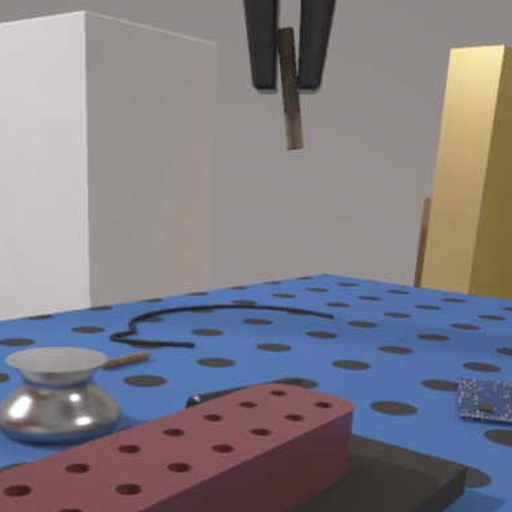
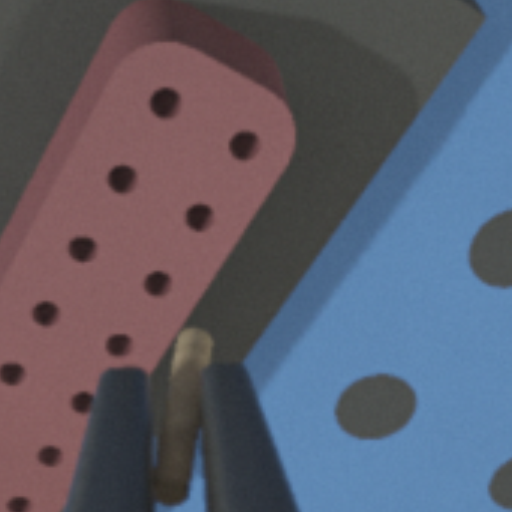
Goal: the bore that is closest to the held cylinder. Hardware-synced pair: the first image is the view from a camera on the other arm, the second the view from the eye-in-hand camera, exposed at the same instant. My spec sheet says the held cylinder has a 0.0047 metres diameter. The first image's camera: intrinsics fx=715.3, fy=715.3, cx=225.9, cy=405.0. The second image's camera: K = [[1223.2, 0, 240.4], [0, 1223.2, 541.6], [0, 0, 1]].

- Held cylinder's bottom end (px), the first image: x=295, y=149
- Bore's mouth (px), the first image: x=278, y=393
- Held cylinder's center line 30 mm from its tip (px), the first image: x=285, y=35
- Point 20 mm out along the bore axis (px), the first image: x=282, y=332
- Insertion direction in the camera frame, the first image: [-0.04, 0.95, 0.31]
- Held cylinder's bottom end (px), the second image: x=194, y=341
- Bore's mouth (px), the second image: x=165, y=103
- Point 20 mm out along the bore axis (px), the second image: x=172, y=155
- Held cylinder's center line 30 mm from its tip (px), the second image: x=171, y=484
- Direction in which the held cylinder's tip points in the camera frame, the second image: [0.07, -0.69, 0.72]
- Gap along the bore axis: 7.44 cm
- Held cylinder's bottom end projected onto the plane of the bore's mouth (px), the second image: x=166, y=105
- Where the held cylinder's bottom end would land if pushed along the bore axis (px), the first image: x=278, y=393

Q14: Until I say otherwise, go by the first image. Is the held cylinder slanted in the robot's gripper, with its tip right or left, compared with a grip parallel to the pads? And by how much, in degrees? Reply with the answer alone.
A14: Right, 8°

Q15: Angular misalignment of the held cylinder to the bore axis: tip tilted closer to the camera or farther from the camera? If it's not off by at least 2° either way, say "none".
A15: none

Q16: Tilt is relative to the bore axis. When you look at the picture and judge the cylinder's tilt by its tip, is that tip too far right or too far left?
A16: The tip is too far right.

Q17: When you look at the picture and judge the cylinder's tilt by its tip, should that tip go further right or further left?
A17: The tip should go further left.

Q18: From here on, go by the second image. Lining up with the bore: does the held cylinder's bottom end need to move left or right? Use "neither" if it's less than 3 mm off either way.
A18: neither
